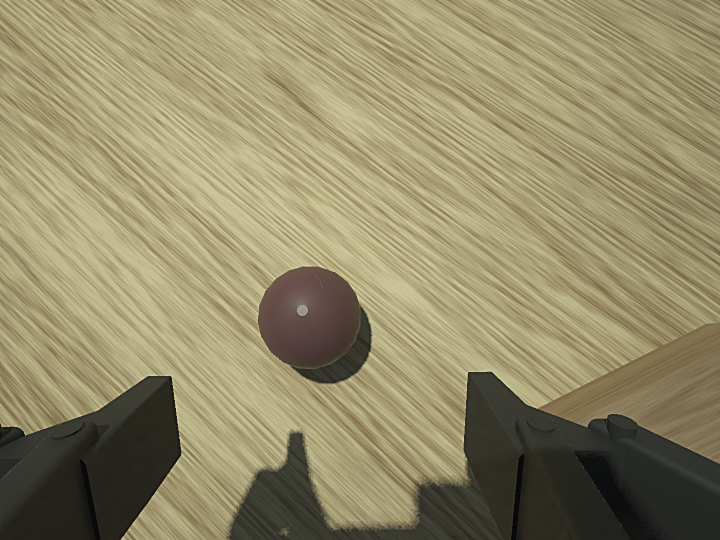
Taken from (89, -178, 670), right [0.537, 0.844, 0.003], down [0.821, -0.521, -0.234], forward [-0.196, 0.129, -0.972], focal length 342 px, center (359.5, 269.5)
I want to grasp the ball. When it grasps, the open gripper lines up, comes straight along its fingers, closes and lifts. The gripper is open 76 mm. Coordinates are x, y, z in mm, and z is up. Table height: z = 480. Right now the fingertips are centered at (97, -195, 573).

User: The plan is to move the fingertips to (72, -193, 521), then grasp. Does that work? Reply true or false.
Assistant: false

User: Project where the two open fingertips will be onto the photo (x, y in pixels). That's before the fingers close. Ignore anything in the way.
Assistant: (218, 338) and (396, 335)

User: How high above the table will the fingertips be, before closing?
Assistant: 41 mm

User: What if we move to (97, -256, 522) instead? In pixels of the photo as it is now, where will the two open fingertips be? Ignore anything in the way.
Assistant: (102, 483) and (298, 480)

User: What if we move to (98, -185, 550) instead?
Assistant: (240, 390) and (468, 387)

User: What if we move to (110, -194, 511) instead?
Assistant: (264, 417) and (440, 414)
